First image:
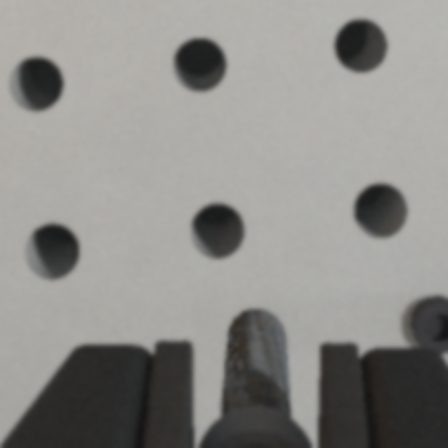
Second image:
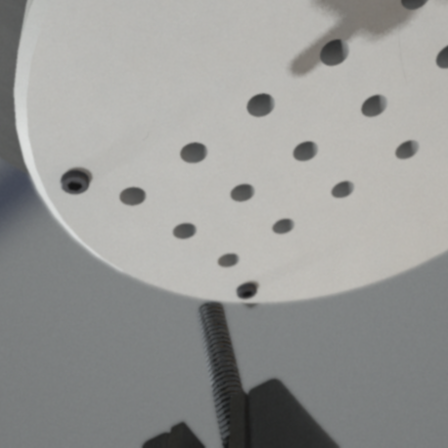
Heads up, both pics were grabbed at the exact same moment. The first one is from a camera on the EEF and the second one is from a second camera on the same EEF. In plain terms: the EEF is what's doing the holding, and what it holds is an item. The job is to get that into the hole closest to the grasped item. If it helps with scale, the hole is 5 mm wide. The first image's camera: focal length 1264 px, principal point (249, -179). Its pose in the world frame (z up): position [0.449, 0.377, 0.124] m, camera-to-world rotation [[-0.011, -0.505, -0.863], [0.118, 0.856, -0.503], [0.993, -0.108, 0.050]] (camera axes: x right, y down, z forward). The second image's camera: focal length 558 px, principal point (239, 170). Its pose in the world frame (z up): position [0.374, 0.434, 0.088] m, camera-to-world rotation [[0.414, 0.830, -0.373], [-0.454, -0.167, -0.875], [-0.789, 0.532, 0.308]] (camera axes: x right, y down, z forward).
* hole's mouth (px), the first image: (217, 231)
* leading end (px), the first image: (256, 337)
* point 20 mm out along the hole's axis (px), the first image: (221, 291)
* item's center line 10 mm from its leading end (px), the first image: (256, 393)
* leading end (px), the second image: (210, 309)
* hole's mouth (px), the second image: (194, 153)
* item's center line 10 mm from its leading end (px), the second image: (224, 374)
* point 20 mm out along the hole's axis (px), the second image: (210, 239)
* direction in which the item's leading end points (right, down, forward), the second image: [-0.22, -0.65, 0.73]
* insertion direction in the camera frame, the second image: [-0.18, -0.68, 0.71]
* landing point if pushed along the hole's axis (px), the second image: (184, 158)
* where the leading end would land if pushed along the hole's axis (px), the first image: (241, 230)

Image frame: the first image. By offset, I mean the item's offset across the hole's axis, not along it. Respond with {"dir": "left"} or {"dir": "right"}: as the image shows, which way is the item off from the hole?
{"dir": "right"}

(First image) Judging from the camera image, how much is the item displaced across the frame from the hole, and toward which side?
2.1 mm toward the right

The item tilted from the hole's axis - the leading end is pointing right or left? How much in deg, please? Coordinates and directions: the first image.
3° right

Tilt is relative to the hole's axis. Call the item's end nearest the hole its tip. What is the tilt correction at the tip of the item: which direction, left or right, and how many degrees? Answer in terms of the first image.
Left, 3°

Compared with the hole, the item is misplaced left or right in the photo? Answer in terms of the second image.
Left

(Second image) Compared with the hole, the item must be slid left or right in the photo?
Right
